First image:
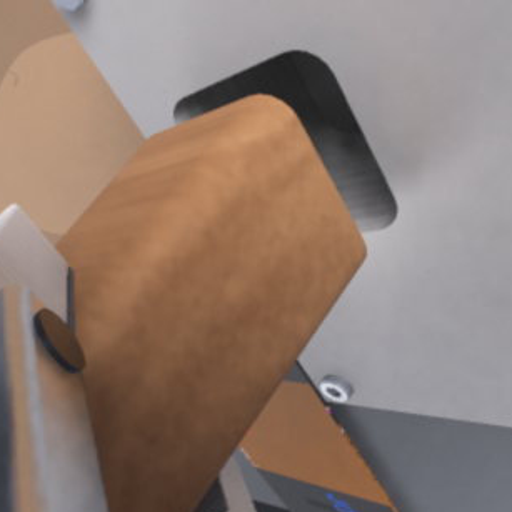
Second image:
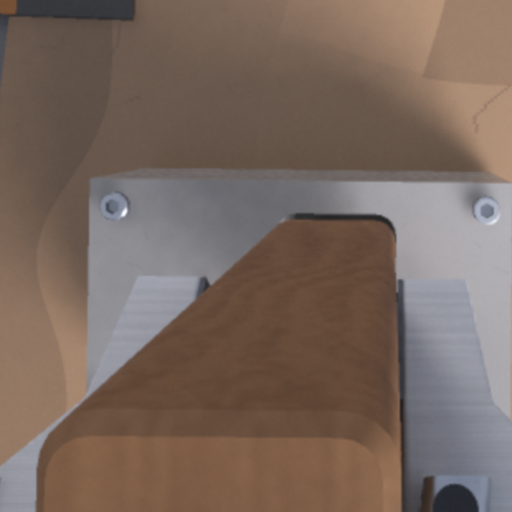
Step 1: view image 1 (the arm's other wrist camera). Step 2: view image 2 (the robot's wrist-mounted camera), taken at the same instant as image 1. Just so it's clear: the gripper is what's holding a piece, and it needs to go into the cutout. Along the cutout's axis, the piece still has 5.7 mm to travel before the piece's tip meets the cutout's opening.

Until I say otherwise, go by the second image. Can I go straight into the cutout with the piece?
Yes. It's lined up and straight, so push it straight in.
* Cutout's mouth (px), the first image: [278, 163]
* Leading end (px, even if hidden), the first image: [254, 194]
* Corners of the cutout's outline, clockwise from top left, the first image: [162, 106], [316, 37], [409, 226], [253, 246]
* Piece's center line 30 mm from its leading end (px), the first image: [112, 375]
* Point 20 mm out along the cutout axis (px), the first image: [190, 275]
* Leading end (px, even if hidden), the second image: [332, 281]
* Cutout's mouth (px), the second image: [335, 274]
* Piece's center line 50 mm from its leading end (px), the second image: [291, 392]
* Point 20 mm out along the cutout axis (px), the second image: [324, 302]
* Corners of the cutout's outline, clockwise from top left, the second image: [275, 213], [396, 214], [395, 335], [274, 333]
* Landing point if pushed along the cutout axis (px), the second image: [335, 274]
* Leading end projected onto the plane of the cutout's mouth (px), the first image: [278, 163]
